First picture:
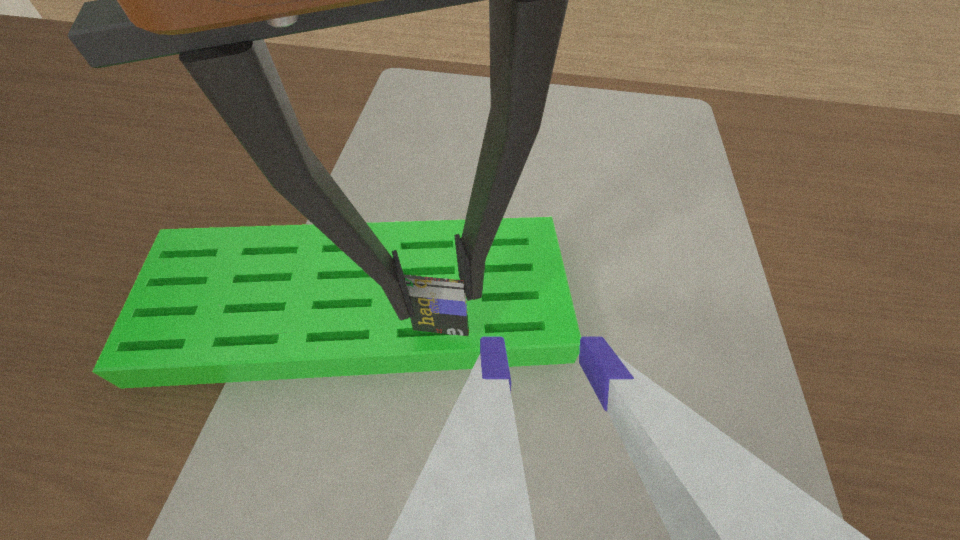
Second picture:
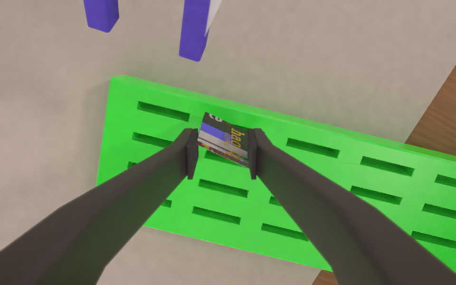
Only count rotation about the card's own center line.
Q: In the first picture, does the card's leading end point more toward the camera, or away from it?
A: away
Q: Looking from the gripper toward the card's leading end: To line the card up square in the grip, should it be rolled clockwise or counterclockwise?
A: counterclockwise
